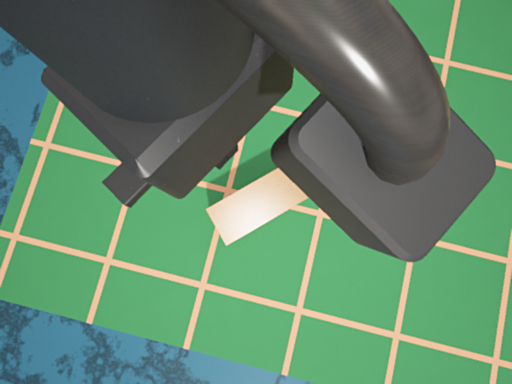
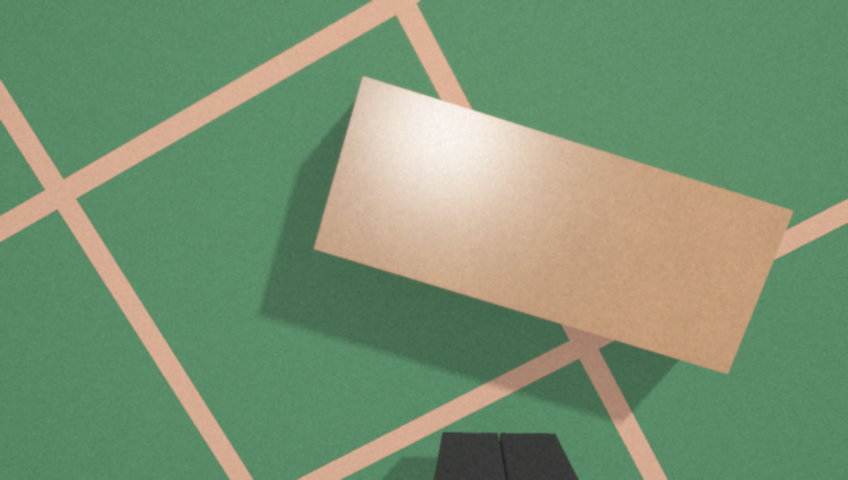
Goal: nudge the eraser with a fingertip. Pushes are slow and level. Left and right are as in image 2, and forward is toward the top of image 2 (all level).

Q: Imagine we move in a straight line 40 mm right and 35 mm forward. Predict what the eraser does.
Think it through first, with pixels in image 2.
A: The push goes from (498, 459) to (791, 230).
In image 2, it goes mostly right.
The center of mass is at (544, 222).
The push's line passes below the center of mass.
Pushing right, below the center of mass, turns it counterclockwise.
Answer: It slides, and turns counterclockwise by about 35° (seen from above).

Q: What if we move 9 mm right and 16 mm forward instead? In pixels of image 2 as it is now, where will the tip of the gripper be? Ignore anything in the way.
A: (565, 355)

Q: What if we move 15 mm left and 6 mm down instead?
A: (400, 442)
